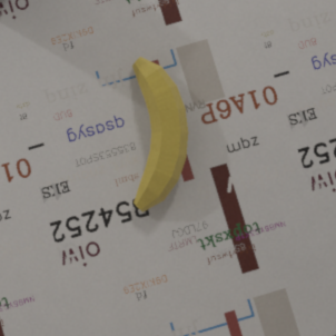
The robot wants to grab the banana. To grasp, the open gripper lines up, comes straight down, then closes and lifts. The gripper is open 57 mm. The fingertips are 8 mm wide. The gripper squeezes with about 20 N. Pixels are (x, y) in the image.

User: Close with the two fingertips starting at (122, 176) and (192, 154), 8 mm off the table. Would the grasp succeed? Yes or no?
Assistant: Yes
